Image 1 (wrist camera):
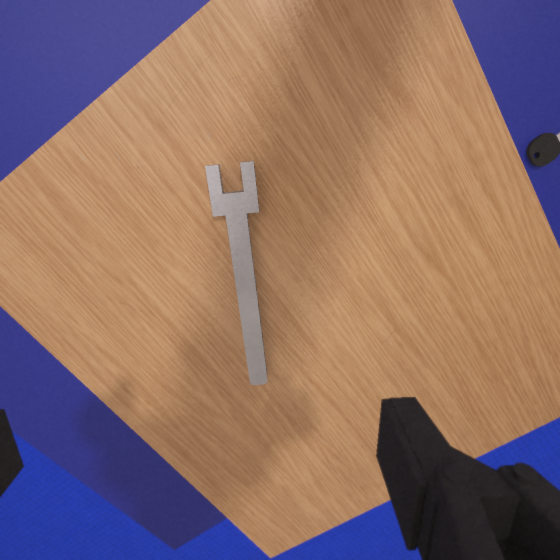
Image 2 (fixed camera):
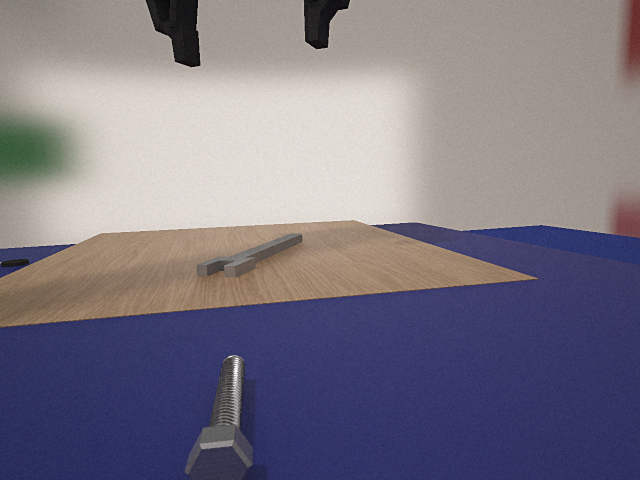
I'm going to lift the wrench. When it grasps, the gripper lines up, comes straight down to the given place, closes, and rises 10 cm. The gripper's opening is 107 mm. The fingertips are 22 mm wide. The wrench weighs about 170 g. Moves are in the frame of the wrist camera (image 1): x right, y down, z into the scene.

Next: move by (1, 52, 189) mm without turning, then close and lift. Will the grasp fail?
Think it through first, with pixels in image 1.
Open fingertips: (185, 402) and (318, 398)
Their height above the table: 7 mm
Way in: clear.
Between the pads: nothing. They close 5 mm to the side of it.
Answer: Yes.
